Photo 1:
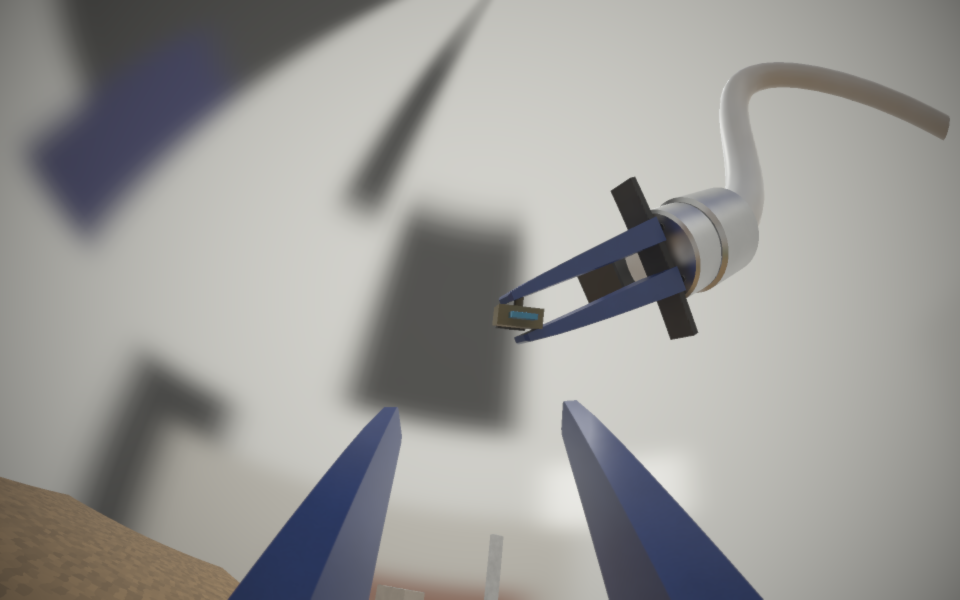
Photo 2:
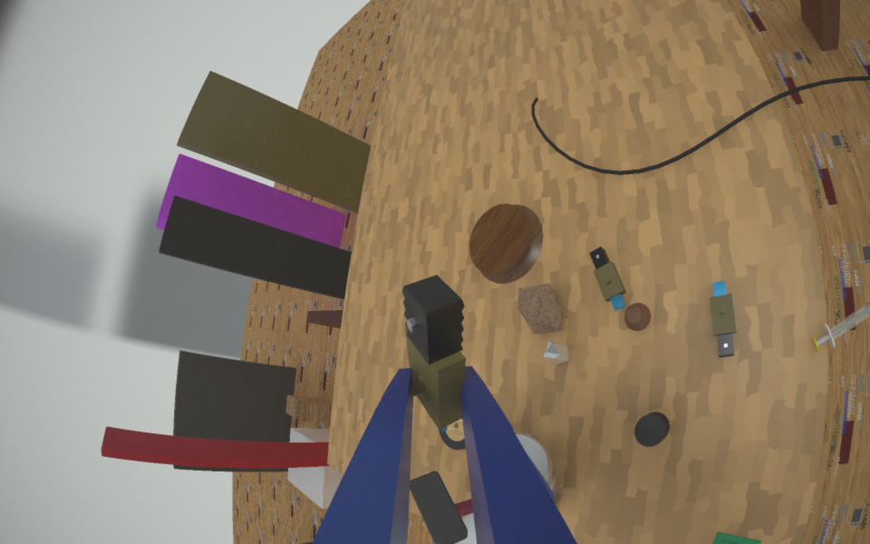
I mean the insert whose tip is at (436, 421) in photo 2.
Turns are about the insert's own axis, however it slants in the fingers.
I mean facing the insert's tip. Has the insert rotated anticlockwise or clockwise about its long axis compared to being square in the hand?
Clockwise
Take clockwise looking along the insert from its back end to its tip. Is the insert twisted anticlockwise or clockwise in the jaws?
Anticlockwise
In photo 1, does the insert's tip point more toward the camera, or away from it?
Toward
